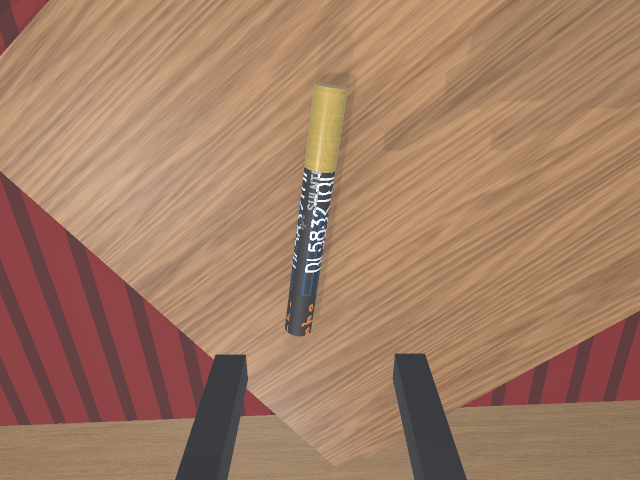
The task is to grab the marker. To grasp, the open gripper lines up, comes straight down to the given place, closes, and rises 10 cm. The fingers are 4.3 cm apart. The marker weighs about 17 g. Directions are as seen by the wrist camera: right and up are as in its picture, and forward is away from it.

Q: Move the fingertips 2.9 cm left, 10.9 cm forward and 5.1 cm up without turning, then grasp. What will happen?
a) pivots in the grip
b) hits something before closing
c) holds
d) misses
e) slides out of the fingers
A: b

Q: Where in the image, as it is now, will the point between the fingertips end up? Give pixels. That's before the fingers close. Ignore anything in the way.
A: (267, 213)

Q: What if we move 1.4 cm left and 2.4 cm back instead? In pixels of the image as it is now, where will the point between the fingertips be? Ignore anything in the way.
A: (264, 389)
